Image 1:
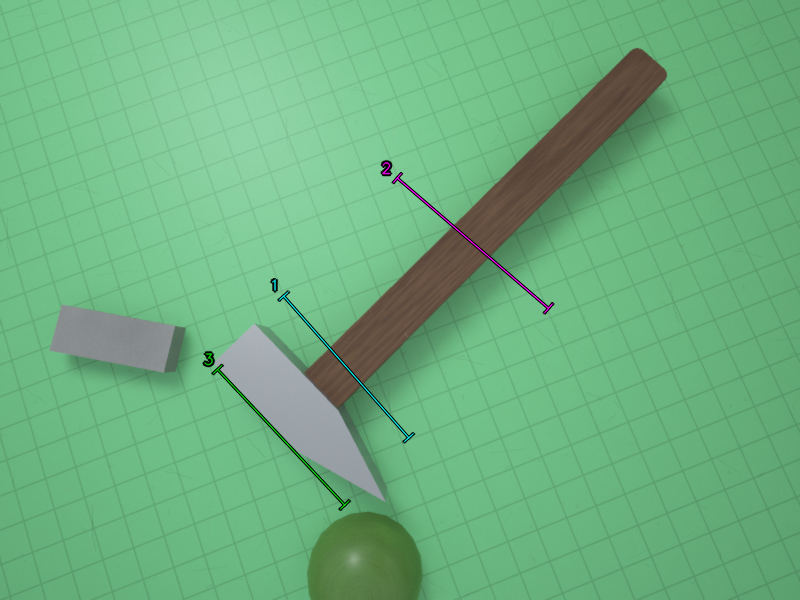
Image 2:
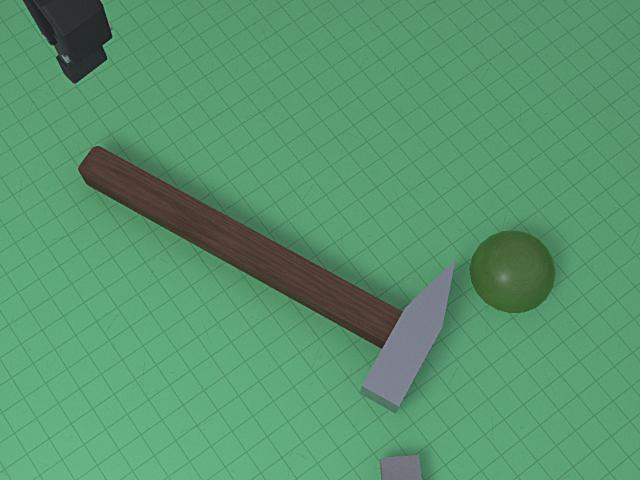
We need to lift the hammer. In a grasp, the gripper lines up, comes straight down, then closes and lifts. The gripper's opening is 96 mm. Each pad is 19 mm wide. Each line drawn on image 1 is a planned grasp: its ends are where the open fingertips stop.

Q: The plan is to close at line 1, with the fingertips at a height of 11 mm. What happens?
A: It's held firmly, and lifts cleanly.
